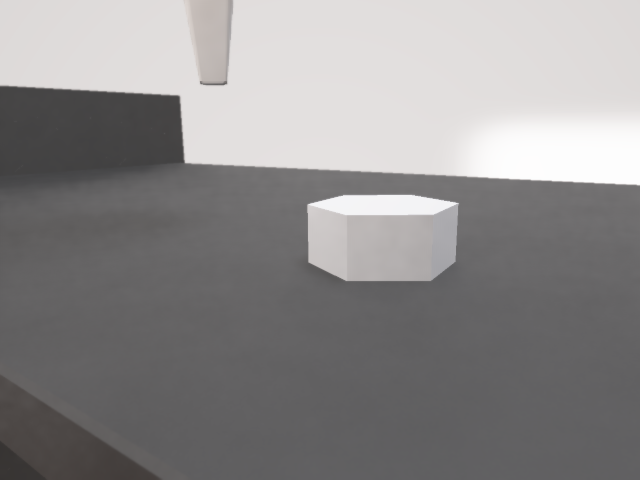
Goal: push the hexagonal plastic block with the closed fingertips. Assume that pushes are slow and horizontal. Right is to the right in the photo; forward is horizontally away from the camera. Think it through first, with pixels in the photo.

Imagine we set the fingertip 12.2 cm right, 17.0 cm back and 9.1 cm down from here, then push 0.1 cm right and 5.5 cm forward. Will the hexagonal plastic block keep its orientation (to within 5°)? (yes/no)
Center of mass: (382, 233)
Path: (455, 293) to (428, 256)
Looking along the push, its line passes 2.1 cm right of the center of mass.
Pushing on the right turns it counterclockwise.
Answer: no
